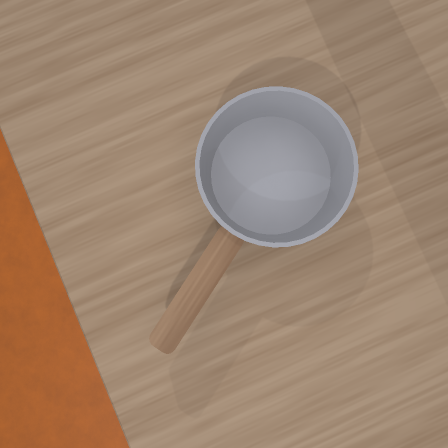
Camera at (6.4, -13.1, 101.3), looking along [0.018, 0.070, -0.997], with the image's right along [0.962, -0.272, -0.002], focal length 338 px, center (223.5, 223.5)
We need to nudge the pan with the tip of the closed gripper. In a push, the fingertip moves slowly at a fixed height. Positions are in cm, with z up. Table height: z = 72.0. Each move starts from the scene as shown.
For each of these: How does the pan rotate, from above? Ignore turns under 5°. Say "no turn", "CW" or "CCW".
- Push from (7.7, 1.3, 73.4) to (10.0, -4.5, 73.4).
no turn
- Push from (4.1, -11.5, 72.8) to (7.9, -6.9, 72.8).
CW
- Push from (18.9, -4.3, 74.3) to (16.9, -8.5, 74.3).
CW
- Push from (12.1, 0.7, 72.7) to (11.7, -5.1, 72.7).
no turn
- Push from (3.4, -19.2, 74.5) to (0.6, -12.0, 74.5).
CW
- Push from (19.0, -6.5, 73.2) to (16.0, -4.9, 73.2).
CCW
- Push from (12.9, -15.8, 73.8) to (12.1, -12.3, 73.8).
no turn
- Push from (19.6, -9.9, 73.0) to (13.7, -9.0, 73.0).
no turn
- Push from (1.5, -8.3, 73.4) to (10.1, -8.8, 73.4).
no turn
